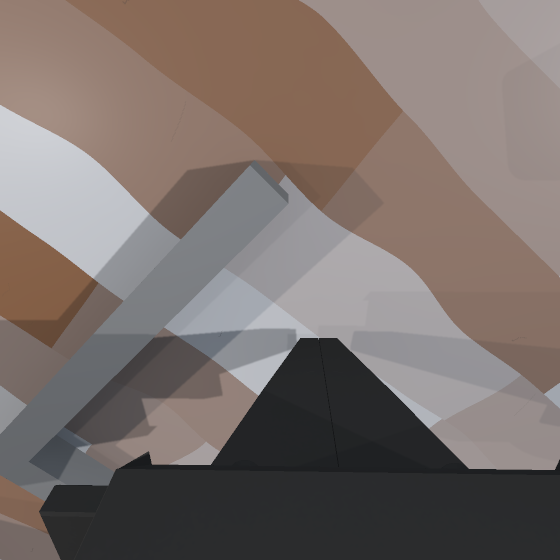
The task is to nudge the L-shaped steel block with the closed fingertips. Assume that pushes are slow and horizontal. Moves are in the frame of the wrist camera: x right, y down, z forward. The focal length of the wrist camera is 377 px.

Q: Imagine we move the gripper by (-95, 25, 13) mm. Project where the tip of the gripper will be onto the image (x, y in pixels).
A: (55, 407)

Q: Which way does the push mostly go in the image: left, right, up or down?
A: left

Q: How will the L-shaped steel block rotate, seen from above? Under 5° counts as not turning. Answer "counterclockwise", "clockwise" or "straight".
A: straight

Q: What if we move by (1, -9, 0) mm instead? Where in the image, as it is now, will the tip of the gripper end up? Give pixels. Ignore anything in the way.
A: (322, 318)

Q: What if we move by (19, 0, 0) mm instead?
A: (374, 346)
